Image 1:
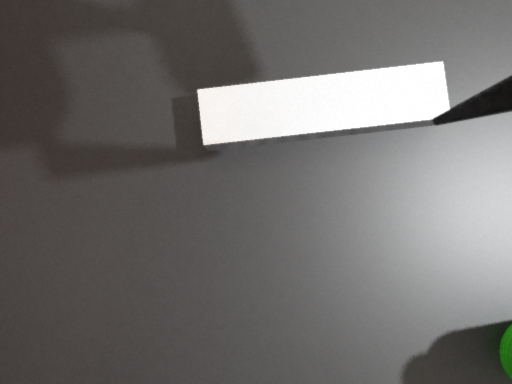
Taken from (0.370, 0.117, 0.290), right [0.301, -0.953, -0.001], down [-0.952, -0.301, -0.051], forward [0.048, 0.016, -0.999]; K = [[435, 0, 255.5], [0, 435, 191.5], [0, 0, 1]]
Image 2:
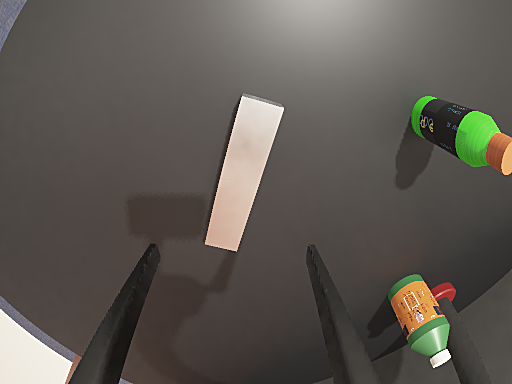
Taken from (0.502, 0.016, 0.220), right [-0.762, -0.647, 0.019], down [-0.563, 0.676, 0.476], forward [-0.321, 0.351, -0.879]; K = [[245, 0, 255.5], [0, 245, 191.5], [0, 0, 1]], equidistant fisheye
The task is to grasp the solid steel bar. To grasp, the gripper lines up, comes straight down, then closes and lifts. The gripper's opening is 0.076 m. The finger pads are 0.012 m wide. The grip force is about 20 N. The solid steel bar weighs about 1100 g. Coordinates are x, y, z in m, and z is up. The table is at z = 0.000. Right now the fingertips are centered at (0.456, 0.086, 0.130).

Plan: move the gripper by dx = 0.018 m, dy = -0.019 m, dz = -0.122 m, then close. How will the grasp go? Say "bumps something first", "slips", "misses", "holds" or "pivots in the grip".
pivots in the grip

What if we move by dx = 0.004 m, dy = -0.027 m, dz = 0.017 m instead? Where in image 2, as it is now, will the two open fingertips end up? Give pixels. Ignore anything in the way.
(167, 237) and (354, 235)

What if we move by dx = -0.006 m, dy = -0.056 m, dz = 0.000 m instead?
(233, 182) and (398, 183)
